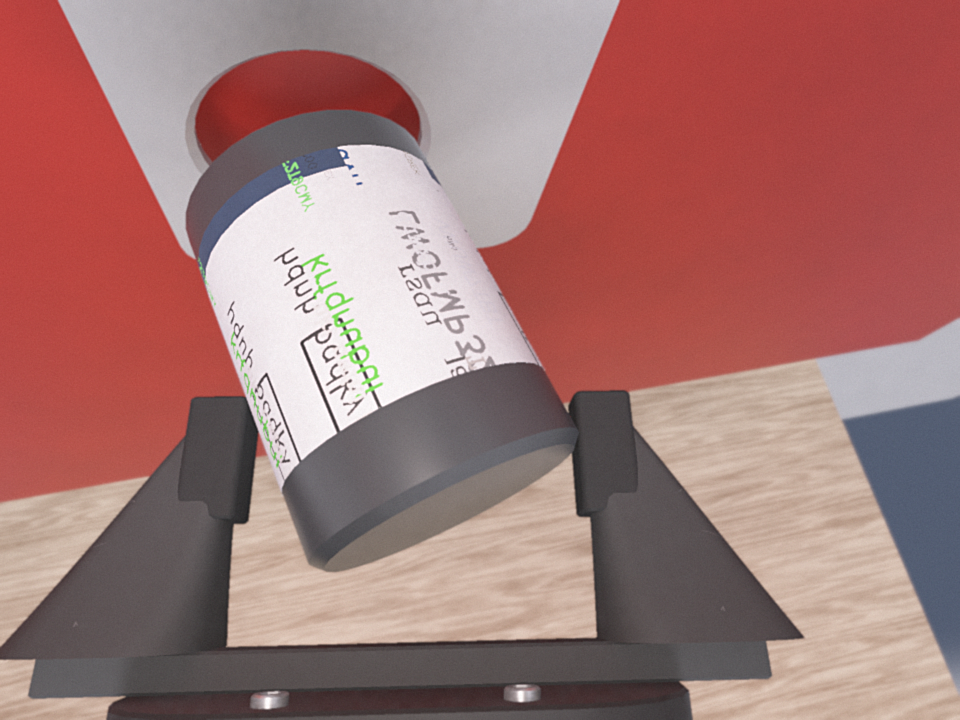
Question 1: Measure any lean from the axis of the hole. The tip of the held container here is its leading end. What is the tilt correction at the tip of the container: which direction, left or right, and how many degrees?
Right, 14.4°
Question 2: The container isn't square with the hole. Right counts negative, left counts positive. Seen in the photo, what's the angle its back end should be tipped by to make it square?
14.4°
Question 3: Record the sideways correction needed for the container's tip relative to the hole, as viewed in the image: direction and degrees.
Right, 14.4°
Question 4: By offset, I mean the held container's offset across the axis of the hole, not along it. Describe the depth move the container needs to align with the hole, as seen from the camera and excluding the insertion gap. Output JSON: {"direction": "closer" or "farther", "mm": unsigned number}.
{"direction": "farther", "mm": 9.8}
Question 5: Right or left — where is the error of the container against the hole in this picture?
Left
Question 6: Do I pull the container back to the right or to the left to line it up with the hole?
right
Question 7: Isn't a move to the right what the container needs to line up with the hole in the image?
Yes
